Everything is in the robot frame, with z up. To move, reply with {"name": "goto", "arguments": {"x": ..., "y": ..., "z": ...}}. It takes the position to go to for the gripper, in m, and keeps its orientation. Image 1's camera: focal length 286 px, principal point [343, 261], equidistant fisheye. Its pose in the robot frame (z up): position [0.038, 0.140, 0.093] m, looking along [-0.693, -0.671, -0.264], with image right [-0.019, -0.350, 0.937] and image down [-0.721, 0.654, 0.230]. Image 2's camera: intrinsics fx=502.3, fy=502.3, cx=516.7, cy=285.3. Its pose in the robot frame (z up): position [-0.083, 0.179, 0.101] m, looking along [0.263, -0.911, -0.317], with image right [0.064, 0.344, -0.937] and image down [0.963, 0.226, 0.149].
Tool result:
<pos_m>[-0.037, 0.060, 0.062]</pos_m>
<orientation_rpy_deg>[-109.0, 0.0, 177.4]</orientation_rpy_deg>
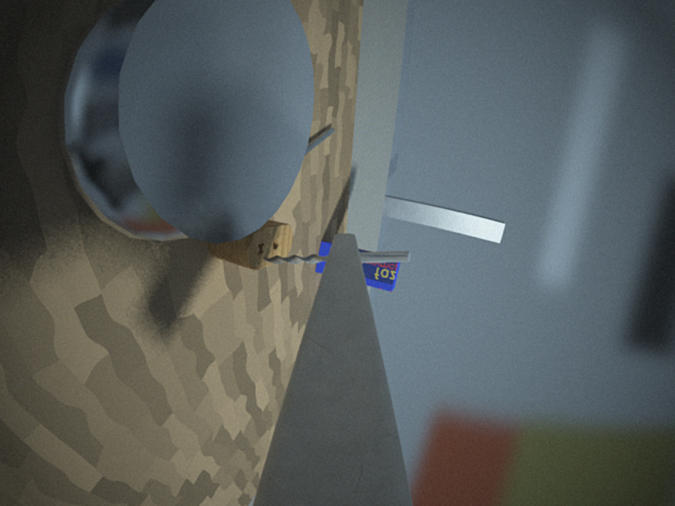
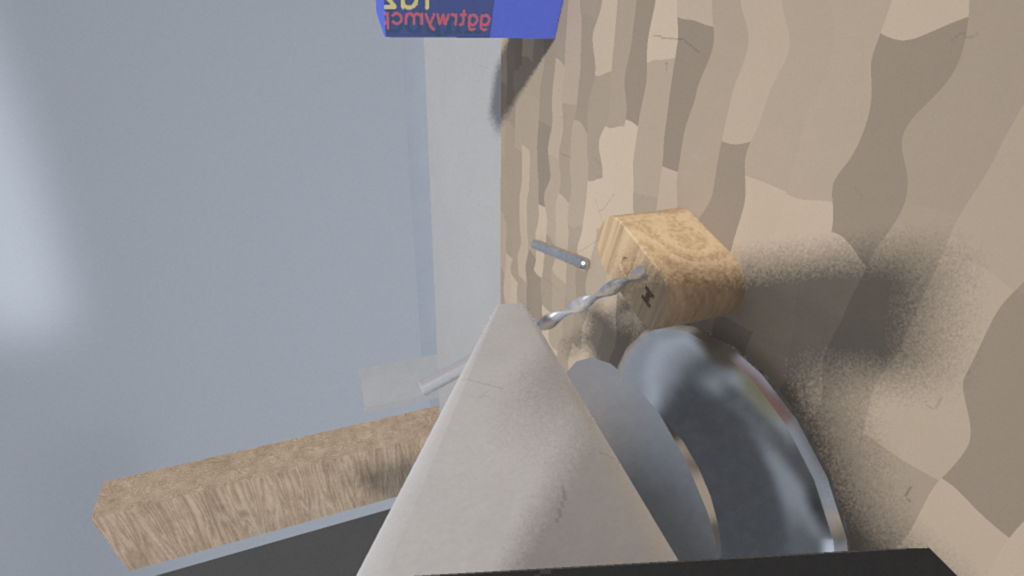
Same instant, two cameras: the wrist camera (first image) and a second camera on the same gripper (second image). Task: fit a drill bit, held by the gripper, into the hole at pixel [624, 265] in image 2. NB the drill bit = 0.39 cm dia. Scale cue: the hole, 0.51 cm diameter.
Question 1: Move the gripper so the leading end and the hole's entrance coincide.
{"name": "goto", "arguments": {"x": -0.036, "y": 0.049, "z": 0.061}}
